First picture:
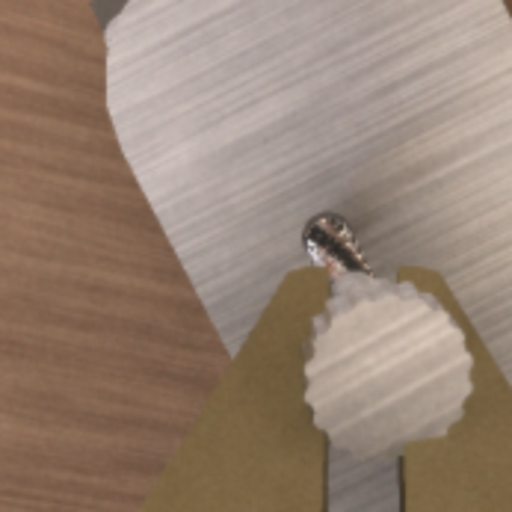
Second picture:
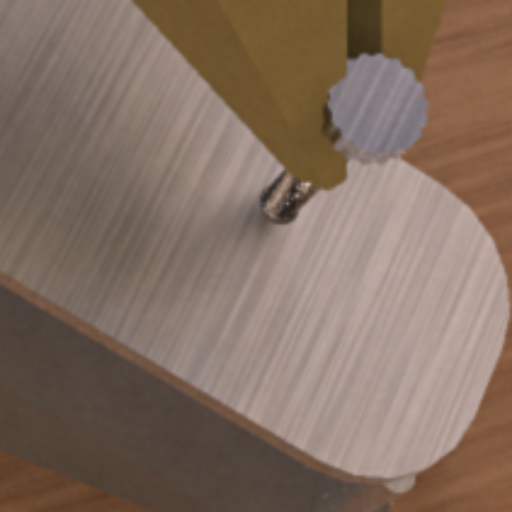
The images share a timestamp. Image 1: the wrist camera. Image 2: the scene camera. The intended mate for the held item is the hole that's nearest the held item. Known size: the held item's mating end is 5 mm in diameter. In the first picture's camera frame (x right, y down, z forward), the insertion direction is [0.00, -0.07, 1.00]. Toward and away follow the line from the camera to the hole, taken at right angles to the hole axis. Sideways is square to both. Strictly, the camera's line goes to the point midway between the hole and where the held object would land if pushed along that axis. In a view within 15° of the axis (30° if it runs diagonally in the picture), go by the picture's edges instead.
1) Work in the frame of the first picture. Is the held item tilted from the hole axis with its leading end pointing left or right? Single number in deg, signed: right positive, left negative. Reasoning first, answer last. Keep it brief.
Leading end at [328, 239]
30 mm back along its center line: [371, 337]
If it were straight, that would be at [314, 338]
The difference has a component of 56.1 px right
At about 12.88 px/mm, that's 56.1 / 12.88 = 4.4 mm
Its back end leans asin(4.4 / 30) = 8° that way, so its leading end points left
=> -8
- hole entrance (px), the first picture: [327, 237]
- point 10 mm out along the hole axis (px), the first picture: [324, 263]
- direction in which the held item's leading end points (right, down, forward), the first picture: [-0.15, -0.07, 0.99]
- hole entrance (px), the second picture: [279, 204]
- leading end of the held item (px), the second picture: [279, 202]
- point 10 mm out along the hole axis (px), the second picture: [311, 175]
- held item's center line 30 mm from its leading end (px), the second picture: [354, 127]
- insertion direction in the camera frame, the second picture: [-0.36, 0.34, 0.87]
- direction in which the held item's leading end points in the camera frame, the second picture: [-0.25, 0.26, 0.93]
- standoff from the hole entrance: 0.5 mm
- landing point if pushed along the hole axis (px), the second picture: [278, 203]
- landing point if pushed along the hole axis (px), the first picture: [328, 238]
